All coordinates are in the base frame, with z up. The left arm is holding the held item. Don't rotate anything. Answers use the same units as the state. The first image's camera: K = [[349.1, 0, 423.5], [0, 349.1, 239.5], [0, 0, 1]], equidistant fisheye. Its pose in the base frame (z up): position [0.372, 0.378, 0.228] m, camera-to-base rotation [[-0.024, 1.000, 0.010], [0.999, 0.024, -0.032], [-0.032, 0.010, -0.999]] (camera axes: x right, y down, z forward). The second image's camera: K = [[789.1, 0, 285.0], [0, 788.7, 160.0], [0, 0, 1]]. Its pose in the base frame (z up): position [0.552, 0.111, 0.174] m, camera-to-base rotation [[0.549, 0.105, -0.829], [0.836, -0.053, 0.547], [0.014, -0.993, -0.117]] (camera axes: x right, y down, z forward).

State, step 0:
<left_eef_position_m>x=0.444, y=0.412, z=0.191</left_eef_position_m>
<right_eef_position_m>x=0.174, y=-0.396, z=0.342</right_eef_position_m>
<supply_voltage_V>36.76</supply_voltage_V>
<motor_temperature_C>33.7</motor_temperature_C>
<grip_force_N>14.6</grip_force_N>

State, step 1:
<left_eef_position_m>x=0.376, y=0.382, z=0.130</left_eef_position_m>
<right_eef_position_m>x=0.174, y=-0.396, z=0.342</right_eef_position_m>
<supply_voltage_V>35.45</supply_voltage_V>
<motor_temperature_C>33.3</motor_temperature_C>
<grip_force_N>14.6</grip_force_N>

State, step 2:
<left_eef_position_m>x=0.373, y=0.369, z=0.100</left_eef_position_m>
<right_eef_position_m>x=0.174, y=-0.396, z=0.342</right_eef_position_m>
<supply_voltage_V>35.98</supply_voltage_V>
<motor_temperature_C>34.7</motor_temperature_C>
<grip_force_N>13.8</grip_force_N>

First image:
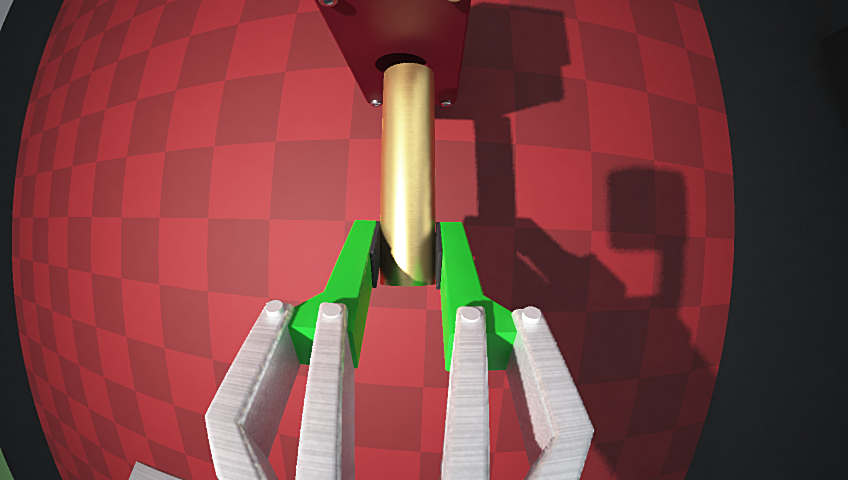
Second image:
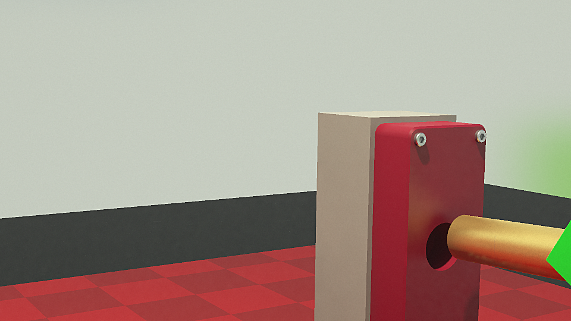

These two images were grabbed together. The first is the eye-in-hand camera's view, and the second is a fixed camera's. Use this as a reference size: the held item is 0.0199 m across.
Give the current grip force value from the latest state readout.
13.8 N
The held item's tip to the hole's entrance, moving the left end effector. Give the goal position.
x=0.365, y=0.365, z=0.095
